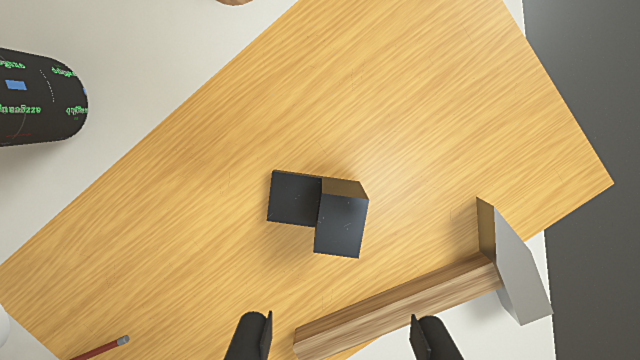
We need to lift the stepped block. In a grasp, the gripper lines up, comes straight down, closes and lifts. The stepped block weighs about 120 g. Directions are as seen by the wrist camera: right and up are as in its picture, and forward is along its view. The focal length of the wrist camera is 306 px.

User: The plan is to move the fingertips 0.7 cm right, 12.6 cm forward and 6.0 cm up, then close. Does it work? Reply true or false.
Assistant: true

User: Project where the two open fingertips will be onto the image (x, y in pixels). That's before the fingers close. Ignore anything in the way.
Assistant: (303, 188) and (375, 189)

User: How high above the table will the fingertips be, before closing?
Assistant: 2.5 cm

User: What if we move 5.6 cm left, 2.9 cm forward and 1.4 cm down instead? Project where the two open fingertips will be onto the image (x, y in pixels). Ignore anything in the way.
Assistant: (179, 324) and (294, 327)

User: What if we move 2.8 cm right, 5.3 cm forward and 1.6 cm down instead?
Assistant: (328, 309) and (428, 311)

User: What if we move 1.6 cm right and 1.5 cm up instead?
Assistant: (306, 291) and (444, 294)

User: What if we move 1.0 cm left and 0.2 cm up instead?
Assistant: (251, 318) and (388, 321)

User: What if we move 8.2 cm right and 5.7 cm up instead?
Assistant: (448, 202) and (587, 205)
